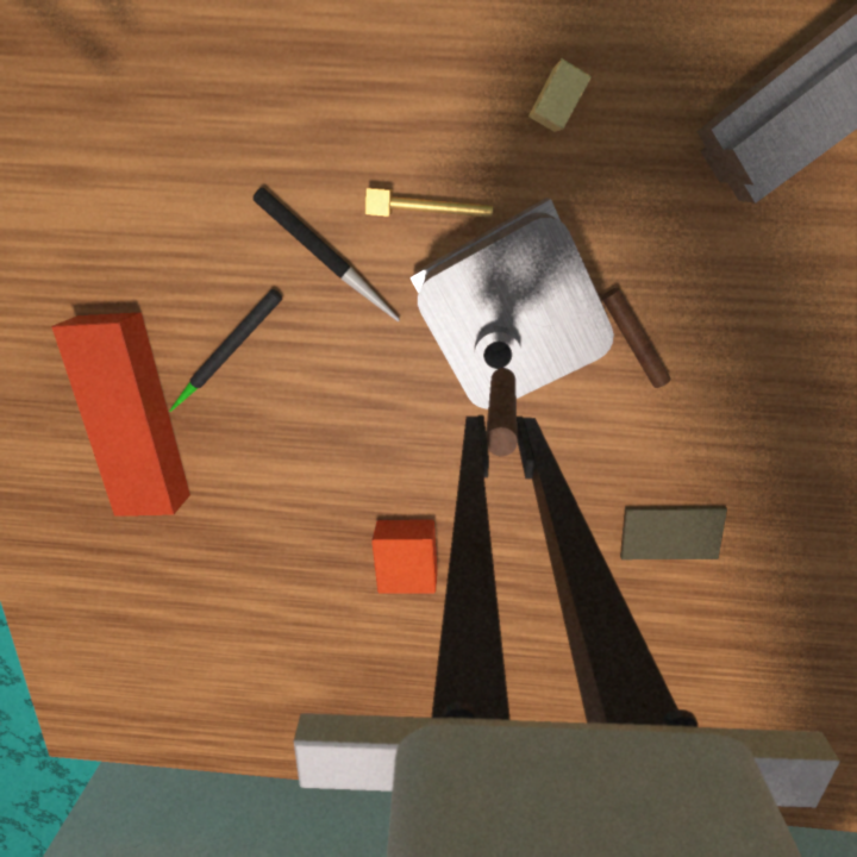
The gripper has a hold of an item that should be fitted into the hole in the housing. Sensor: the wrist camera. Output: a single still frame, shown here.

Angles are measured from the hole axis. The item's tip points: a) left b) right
b
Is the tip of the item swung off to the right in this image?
Yes.
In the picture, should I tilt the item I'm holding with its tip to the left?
Yes
